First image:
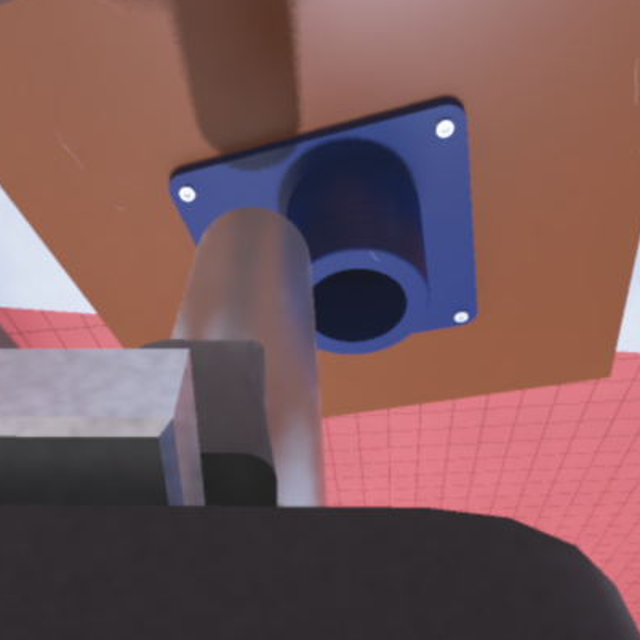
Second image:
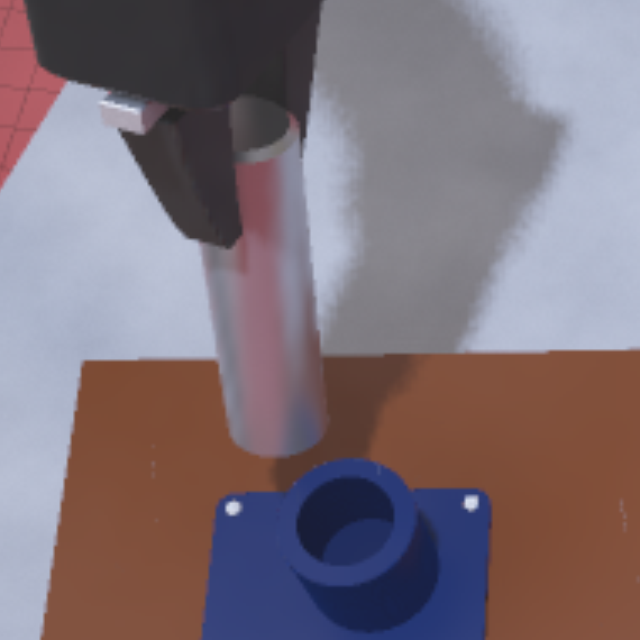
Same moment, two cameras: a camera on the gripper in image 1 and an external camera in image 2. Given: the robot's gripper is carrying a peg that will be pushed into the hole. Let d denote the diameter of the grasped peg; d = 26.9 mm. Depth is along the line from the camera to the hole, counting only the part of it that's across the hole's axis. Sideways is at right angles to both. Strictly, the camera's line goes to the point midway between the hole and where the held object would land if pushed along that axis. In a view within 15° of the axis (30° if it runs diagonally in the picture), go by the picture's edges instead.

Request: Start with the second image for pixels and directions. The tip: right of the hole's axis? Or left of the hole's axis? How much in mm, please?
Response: Left, 3 mm
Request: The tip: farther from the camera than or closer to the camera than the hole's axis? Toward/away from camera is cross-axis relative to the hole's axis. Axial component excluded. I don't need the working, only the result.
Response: Farther
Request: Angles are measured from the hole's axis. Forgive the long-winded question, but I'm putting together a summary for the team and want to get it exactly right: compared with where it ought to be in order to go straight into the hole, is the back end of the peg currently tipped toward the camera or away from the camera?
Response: Away
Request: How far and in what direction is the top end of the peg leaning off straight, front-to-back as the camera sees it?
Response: 13° away from the camera
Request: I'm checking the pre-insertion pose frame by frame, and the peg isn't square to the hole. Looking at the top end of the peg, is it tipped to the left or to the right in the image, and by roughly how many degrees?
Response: To the right, about 16°
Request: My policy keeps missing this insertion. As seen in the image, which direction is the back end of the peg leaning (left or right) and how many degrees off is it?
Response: Right, 16 degrees
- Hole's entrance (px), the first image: [355, 307]
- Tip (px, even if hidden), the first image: [253, 262]
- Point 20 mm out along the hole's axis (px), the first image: [356, 367]
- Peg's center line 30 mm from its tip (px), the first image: [247, 320]
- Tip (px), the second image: [278, 428]
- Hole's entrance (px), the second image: [345, 520]
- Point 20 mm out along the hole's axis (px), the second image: [328, 489]
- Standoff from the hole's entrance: 5 mm
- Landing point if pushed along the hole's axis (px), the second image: [284, 437]
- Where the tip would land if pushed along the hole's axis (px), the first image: [254, 246]
